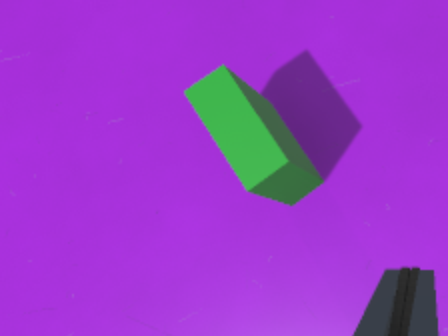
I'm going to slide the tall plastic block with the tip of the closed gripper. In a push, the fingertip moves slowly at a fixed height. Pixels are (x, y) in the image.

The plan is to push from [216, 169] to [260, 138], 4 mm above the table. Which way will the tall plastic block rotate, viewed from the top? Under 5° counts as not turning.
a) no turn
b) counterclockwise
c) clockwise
c
